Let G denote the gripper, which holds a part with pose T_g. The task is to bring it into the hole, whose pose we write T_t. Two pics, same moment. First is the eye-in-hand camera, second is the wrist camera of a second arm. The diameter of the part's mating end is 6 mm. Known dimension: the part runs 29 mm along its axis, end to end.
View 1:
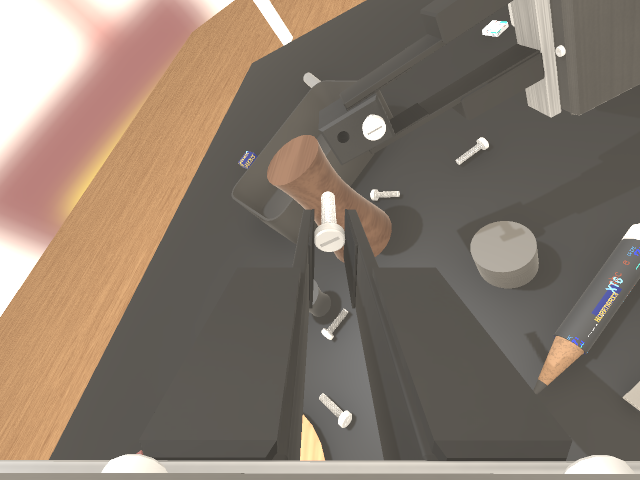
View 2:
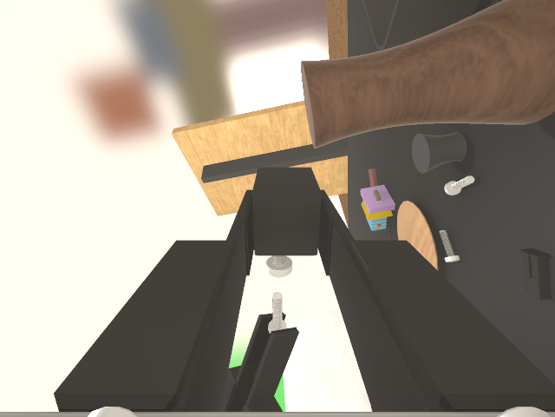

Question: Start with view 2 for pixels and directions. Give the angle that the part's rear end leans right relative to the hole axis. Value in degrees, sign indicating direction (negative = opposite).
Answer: 0
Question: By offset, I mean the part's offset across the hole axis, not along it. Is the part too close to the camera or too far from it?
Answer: Too far
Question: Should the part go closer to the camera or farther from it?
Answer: Closer
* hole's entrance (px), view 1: [343, 137]
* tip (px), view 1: [327, 197]
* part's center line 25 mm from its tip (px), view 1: [329, 235]
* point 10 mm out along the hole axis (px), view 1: [344, 145]
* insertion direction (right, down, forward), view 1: [0.00, -0.67, 0.74]
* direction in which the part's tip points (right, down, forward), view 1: [0.00, -0.67, 0.74]
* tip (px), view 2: [277, 294]
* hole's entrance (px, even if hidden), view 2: [279, 228]
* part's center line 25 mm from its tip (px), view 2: [277, 326]
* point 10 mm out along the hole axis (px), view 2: [279, 246]
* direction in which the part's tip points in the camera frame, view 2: [-0.01, -0.91, -0.41]
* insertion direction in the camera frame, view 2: [0.00, -0.91, -0.41]
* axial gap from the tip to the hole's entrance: 49.7 mm
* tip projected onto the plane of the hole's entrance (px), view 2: [277, 219]
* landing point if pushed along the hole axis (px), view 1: [326, 145]
